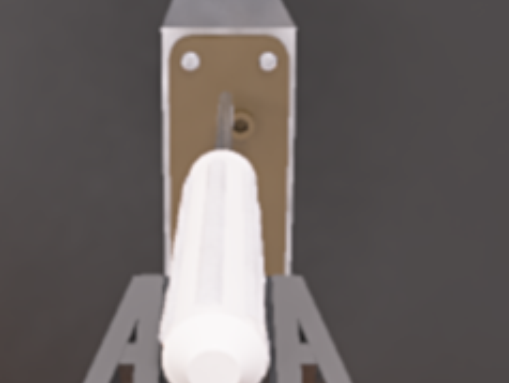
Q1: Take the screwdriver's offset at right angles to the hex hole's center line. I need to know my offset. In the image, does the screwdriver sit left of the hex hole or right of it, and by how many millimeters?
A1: Left of it, 4 mm

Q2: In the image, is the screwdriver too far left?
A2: Yes

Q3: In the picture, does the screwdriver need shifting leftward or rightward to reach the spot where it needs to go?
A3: It needs shifting rightward.

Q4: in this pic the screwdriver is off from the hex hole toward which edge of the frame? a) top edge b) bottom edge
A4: a
